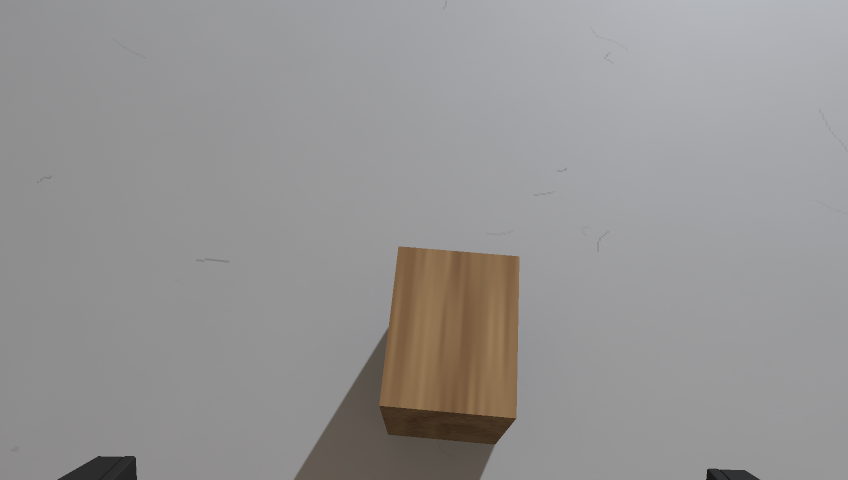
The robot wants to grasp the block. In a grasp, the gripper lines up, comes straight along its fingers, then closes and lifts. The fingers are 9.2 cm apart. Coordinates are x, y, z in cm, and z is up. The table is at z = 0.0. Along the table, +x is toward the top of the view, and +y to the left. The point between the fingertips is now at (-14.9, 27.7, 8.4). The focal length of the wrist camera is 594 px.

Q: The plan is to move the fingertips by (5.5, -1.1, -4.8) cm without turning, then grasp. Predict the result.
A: It's held firmly, and lifts cleanly.

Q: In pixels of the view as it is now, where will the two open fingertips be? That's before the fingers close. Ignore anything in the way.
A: (293, 275) and (625, 282)
